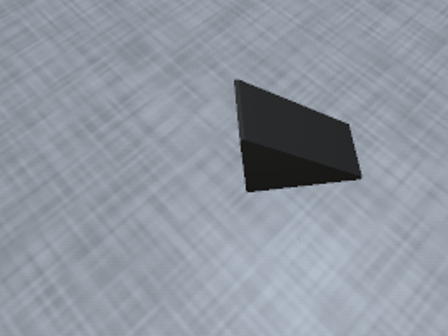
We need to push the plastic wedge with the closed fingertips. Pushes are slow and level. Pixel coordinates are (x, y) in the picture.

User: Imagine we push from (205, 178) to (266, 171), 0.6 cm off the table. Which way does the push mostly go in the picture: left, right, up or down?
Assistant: right

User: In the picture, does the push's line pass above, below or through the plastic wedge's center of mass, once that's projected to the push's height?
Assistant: Below it

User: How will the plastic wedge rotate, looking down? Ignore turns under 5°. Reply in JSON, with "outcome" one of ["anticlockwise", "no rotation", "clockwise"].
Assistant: {"outcome": "anticlockwise"}
